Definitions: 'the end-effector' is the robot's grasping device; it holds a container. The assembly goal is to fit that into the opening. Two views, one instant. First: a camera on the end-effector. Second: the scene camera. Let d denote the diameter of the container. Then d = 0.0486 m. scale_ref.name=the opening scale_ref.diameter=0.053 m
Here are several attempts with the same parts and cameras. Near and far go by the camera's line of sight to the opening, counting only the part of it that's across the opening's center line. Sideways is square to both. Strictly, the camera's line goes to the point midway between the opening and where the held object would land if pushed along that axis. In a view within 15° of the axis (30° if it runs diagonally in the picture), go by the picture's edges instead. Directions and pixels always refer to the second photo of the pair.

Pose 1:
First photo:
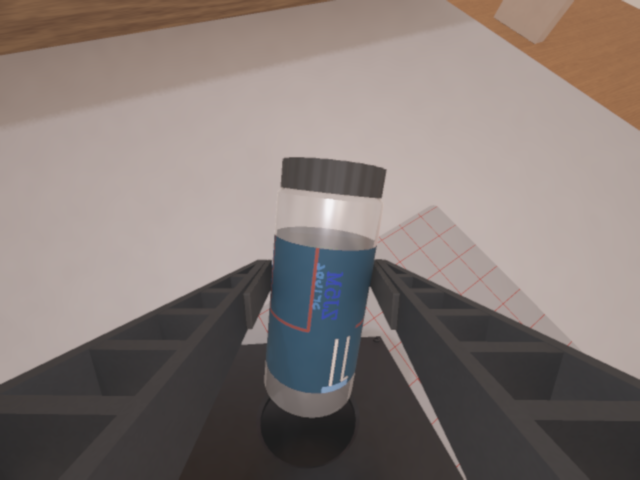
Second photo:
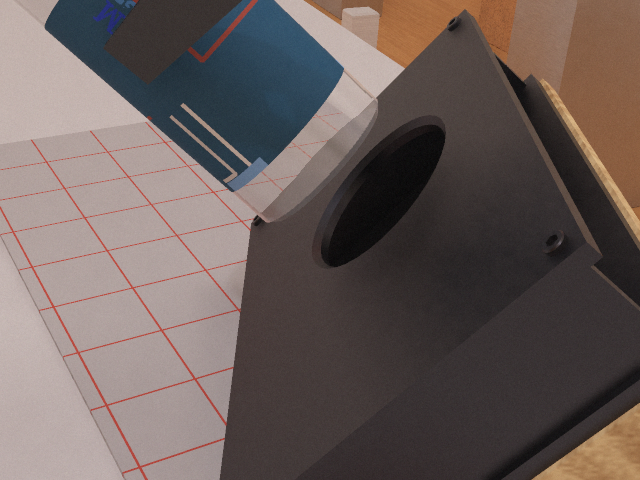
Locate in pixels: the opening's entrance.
(375, 190)

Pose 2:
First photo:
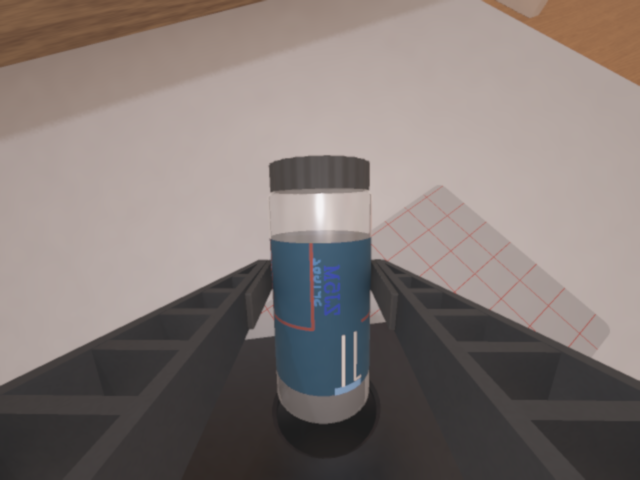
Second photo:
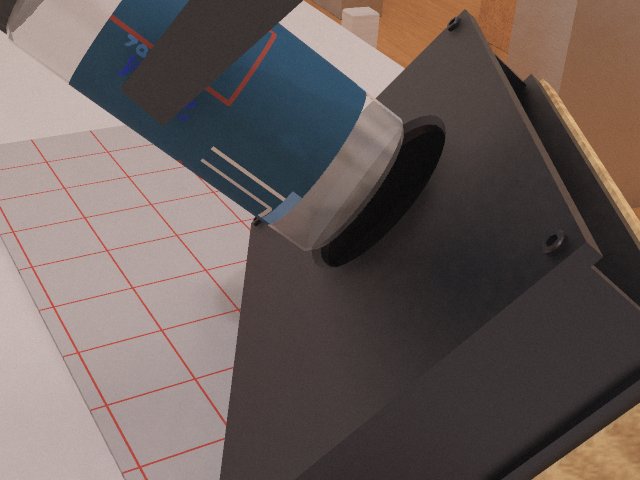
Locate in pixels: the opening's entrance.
(375, 190)

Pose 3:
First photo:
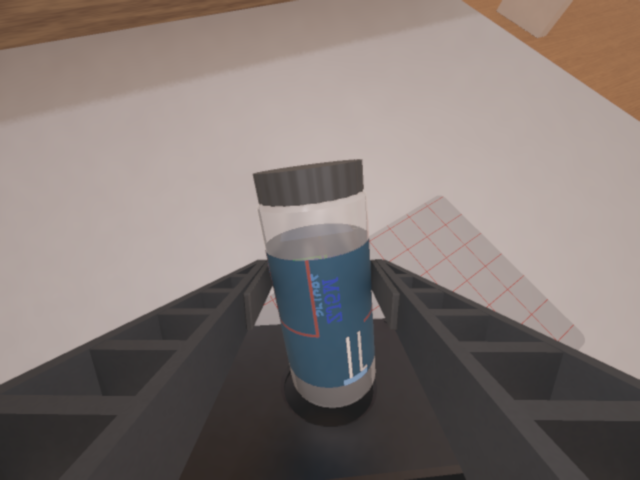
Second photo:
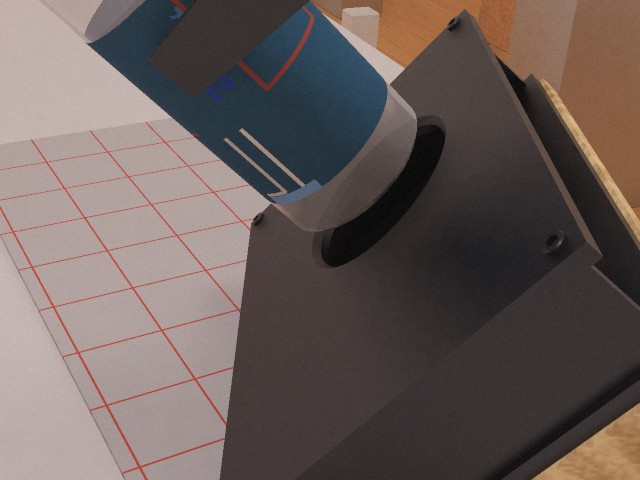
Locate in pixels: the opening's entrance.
(375, 190)

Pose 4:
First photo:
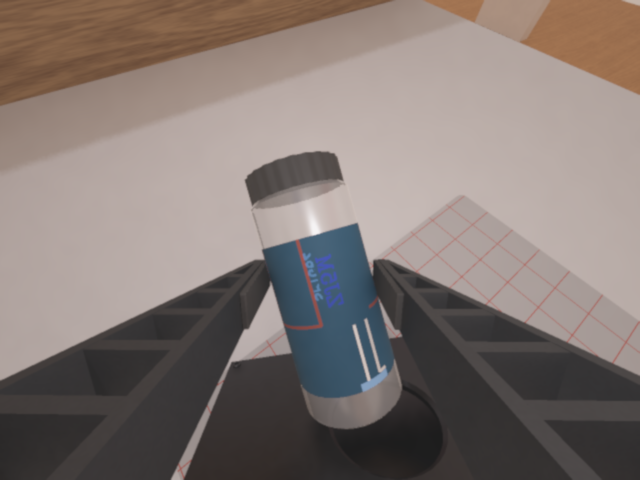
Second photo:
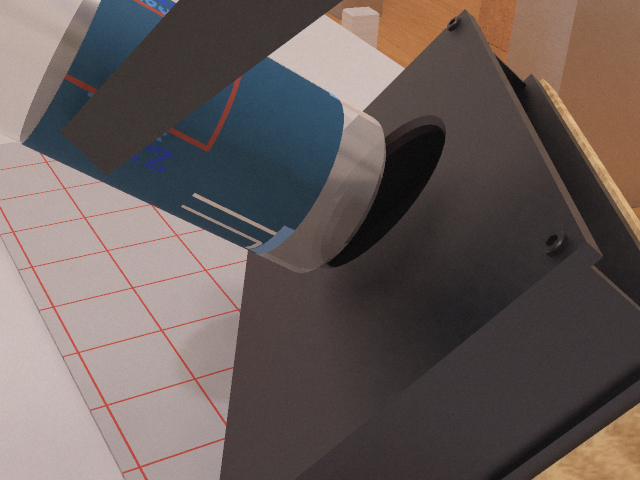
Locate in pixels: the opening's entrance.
(375, 190)
